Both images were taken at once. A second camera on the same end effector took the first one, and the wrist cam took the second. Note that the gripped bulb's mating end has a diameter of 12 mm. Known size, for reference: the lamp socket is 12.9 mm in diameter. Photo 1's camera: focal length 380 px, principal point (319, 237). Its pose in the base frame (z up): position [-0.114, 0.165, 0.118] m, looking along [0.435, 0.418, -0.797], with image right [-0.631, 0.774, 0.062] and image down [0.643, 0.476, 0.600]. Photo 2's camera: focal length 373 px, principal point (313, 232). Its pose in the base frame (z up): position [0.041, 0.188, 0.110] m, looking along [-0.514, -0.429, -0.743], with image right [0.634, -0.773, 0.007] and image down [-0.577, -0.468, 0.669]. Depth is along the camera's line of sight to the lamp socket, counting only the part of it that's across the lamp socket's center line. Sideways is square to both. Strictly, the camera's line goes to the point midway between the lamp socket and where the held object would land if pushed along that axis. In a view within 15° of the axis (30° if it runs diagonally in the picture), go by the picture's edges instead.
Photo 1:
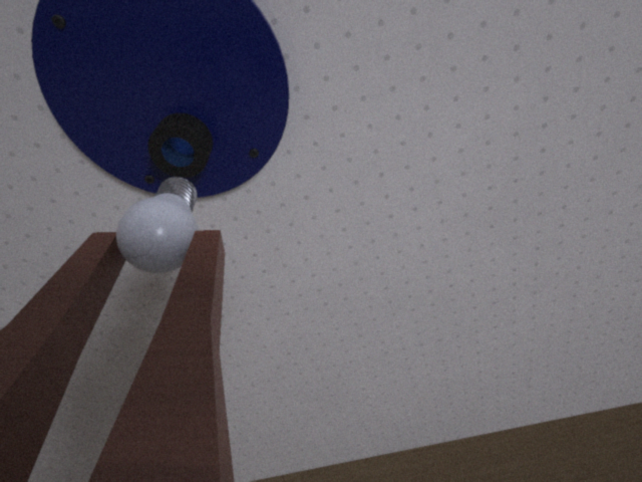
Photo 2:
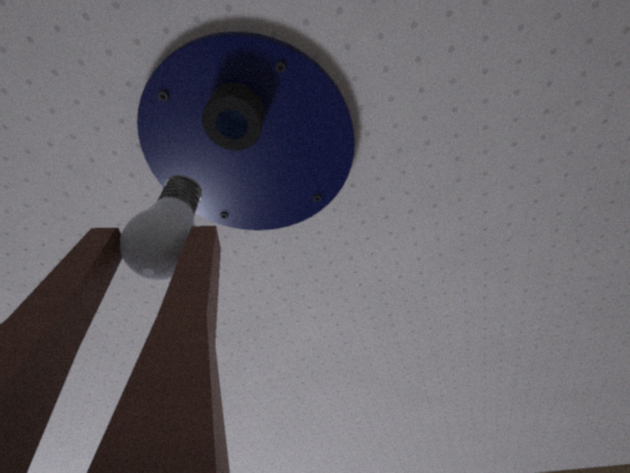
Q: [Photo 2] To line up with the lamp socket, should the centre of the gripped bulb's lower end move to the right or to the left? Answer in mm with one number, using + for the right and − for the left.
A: 7.3
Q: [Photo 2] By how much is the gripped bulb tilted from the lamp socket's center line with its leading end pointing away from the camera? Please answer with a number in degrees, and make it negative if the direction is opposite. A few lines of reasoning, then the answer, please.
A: If it were straight, the gripped bulb would be seen about 39° from end-on
It's seen about 43° from end-on
Its tail end leans 43 - 39 = 4° further from the camera, so its leading end points nearer to the camera
Answer: -4
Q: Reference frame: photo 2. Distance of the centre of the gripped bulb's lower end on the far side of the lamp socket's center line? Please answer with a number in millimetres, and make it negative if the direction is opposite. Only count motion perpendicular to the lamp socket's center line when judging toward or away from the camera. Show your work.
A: Photo 2: leading end at (184, 188), lamp socket at (231, 124)
Photo 1: leading end at (178, 192), lamp socket at (178, 152)
Let g be the gap along the axis, d the offset away from photo 2's camera, and s the offset to the right in photo 2
s ≈ -7.3 mm
In photo 2 it looks 24.8 mm out along the axis: 0.47 g + 0.88 d + 0.04 s = 24.8
In photo 1 it looks 11.3 mm out along the axis: 0.48 g - 0.86 d + 0.14 s = 11.3
Solving: g = 39.2 mm, d = 7.6 mm
Answer: 7.6
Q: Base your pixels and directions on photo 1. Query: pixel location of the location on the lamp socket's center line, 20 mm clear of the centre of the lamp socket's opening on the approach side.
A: (165, 175)
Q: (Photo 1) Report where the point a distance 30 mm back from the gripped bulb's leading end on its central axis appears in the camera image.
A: (154, 245)
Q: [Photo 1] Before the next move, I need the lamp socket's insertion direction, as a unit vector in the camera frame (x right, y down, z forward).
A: [-0.06, -0.60, 0.80]
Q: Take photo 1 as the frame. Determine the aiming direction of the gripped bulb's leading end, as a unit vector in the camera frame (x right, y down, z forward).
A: [-0.10, -0.55, 0.83]
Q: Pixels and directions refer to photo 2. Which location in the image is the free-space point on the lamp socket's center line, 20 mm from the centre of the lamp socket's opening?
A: (223, 150)
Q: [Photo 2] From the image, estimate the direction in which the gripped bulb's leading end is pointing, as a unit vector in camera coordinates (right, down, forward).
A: [0.03, -0.71, 0.70]
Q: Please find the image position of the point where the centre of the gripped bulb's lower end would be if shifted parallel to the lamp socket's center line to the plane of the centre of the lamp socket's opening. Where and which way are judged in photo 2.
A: (208, 132)
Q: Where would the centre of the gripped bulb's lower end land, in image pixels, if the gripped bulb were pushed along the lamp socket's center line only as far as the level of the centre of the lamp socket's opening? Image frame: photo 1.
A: (201, 144)
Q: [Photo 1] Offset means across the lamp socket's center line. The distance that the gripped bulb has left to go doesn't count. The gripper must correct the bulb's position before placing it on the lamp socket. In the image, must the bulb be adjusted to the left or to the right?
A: To the left
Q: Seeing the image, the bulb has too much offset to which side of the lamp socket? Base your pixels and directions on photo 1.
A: The right
